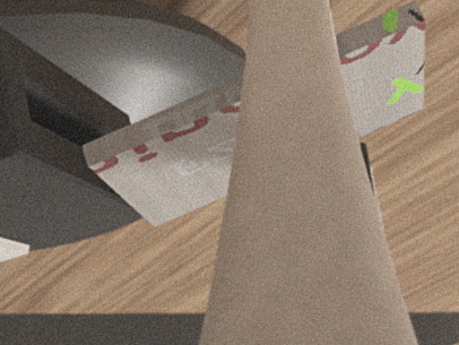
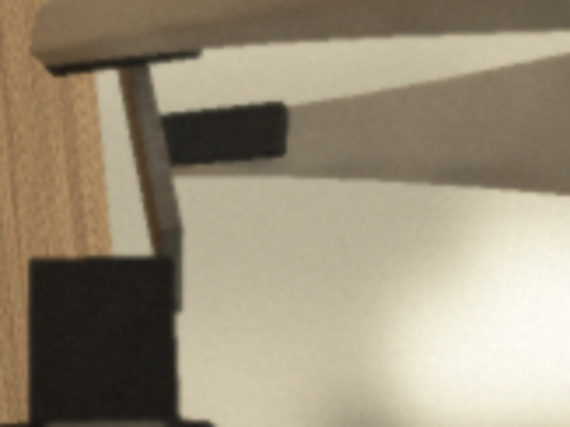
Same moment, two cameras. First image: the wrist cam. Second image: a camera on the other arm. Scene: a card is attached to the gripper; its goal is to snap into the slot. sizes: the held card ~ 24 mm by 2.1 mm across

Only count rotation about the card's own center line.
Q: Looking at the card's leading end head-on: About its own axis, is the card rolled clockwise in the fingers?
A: Yes
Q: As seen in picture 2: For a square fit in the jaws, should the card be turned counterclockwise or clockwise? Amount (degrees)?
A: Counterclockwise, 23.1°
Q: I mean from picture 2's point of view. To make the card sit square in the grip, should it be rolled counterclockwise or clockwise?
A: Counterclockwise
